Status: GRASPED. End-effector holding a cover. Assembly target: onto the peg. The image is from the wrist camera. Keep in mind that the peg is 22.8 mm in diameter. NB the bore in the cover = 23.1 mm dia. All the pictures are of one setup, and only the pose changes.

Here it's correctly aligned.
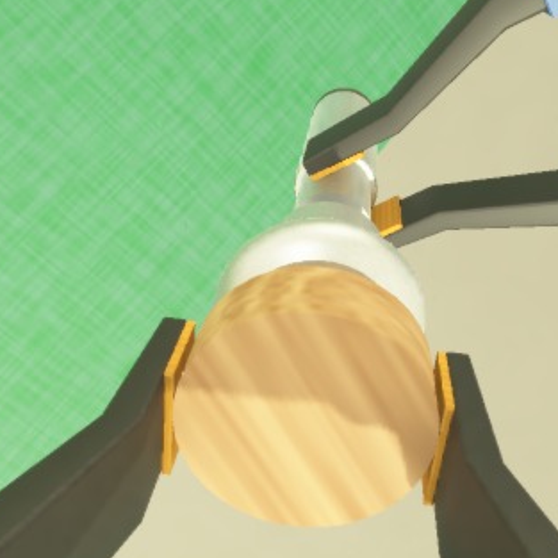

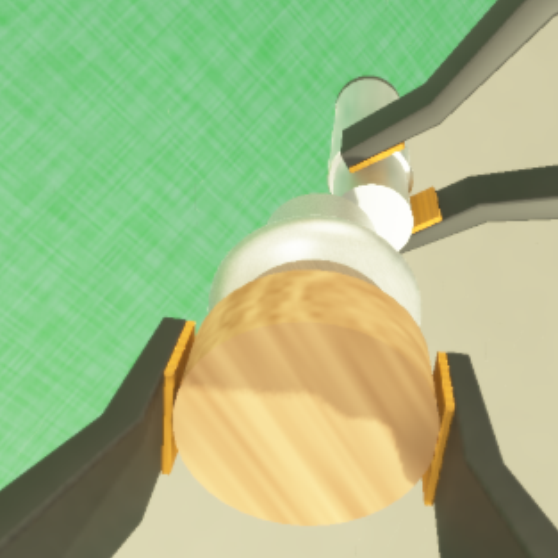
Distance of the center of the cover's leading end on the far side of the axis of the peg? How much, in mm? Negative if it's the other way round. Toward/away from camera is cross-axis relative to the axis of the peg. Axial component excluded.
1
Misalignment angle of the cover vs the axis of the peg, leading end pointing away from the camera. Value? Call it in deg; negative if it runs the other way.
-1.9
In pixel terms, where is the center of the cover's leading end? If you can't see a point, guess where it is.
(320, 245)
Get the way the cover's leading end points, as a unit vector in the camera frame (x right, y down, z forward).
[0.00, -0.44, 0.90]

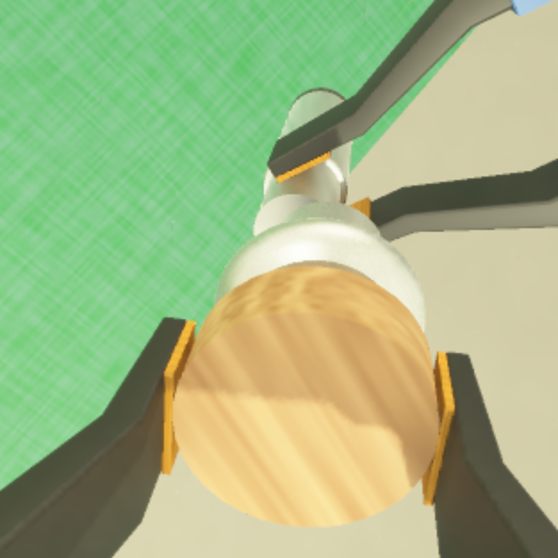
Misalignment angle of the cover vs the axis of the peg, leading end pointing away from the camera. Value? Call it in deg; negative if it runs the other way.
0.0
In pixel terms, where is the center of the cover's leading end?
(327, 254)
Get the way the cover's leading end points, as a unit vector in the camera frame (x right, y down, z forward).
[0.03, -0.39, 0.92]

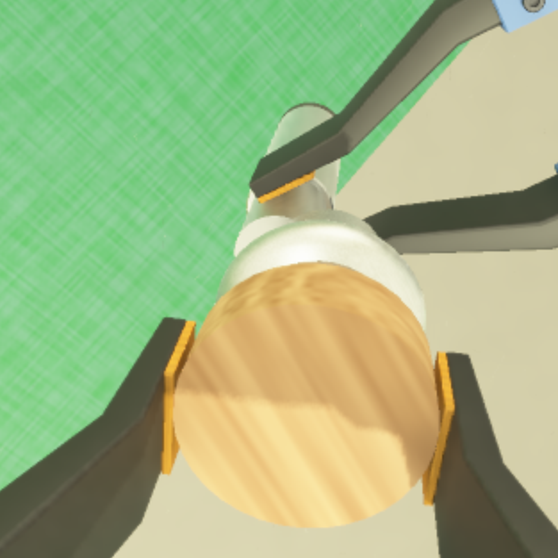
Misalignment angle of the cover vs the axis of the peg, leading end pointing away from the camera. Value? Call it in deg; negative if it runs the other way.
2.0
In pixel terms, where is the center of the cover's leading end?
(328, 262)
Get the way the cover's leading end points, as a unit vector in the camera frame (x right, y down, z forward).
[0.03, -0.34, 0.94]

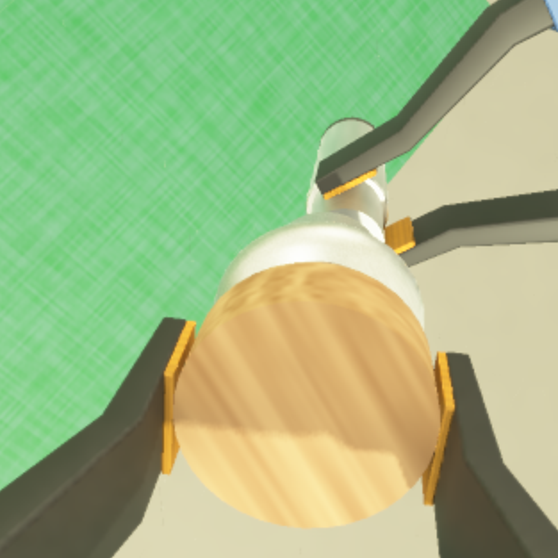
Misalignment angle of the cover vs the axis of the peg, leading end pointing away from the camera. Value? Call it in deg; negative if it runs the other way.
-0.2
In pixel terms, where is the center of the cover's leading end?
(325, 265)
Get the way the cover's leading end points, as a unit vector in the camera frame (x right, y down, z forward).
[0.02, -0.33, 0.94]

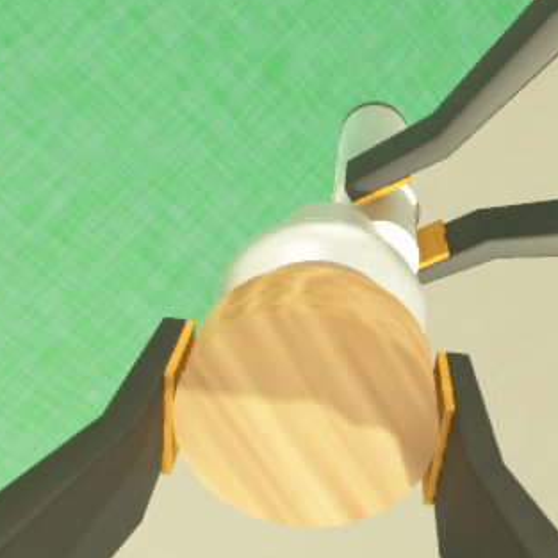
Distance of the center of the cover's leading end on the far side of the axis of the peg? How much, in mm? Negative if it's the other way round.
-1
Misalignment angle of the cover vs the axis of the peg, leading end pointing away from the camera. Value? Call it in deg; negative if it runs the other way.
0.0
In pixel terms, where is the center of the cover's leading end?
(327, 254)
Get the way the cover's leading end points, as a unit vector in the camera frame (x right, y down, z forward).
[0.03, -0.39, 0.92]

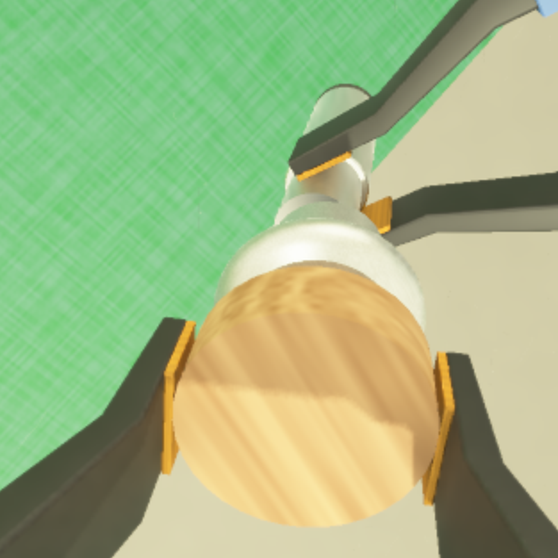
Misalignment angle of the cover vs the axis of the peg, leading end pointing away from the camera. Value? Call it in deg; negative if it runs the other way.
1.4
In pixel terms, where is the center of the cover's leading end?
(327, 254)
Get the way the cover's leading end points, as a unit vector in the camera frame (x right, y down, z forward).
[0.03, -0.39, 0.92]

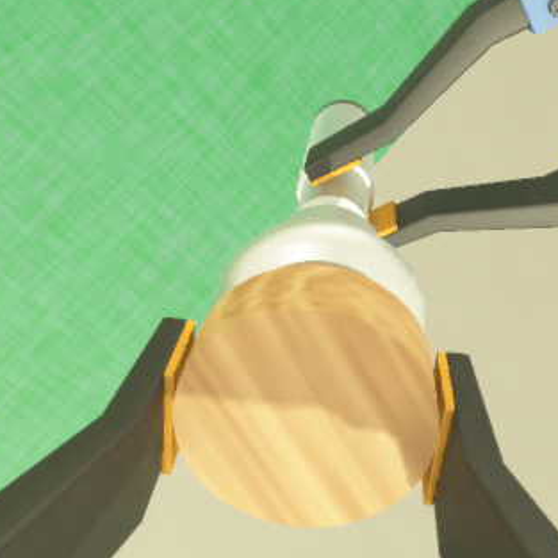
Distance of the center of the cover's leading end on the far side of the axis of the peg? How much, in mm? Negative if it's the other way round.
-5
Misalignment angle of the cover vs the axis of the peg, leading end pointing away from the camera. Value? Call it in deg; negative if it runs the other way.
0.0
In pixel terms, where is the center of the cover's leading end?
(326, 257)
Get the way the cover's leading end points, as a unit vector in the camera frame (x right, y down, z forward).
[0.03, -0.37, 0.93]
